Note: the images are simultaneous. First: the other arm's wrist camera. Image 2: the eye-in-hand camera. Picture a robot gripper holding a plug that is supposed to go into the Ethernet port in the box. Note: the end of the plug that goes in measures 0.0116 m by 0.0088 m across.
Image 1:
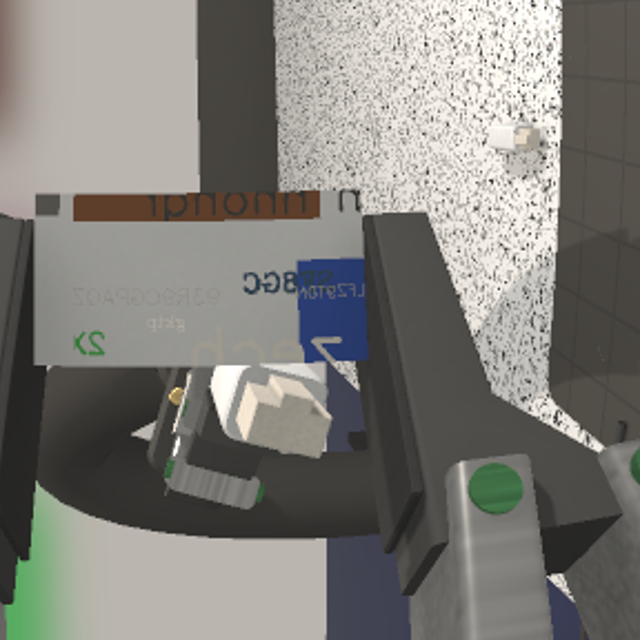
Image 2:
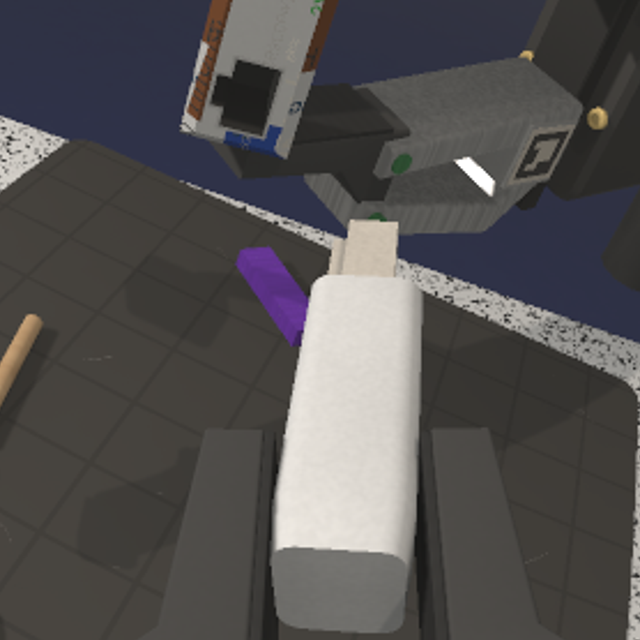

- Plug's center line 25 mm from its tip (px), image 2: (361, 375)
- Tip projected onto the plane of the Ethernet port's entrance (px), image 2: (370, 164)

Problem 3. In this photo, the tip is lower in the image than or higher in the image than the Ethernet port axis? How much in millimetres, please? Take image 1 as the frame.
21.3 mm lower

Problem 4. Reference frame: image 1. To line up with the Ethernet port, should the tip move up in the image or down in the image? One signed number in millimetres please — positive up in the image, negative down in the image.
21.3
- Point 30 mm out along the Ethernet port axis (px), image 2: (228, 214)

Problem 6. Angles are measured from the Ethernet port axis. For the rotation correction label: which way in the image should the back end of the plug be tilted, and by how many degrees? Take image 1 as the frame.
Right, 3°

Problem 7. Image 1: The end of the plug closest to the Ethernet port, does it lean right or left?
It leans right.
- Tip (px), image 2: (373, 254)

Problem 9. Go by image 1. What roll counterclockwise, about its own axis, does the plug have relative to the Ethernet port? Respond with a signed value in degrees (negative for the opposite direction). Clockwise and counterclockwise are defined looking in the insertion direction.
17

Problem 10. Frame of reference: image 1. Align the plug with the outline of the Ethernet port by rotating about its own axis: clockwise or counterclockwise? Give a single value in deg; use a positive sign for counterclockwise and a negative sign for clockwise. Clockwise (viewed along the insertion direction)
-17
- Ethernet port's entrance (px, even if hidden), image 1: (253, 285)
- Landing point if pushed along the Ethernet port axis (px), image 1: (308, 456)
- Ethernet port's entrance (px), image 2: (249, 98)

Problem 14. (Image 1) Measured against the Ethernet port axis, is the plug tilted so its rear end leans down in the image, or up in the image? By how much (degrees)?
5 degrees up

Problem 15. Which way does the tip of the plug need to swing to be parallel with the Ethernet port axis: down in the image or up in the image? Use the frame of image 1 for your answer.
Up
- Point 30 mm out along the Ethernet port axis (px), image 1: (241, 289)
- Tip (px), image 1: (288, 430)
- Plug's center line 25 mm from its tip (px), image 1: (268, 397)

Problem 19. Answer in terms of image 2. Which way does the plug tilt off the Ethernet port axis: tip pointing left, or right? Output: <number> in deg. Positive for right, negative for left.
5

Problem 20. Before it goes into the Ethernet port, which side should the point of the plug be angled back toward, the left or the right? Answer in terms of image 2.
It should be angled back toward the left.
